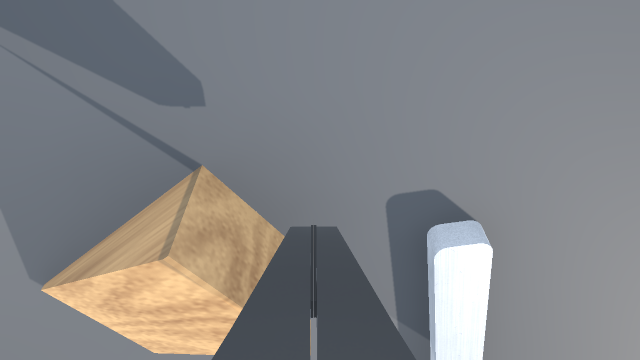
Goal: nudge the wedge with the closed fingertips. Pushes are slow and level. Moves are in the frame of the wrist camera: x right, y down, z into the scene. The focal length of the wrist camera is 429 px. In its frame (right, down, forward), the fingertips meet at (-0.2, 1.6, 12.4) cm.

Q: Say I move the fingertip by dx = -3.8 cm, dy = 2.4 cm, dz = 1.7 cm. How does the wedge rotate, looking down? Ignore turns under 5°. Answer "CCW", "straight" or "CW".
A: straight
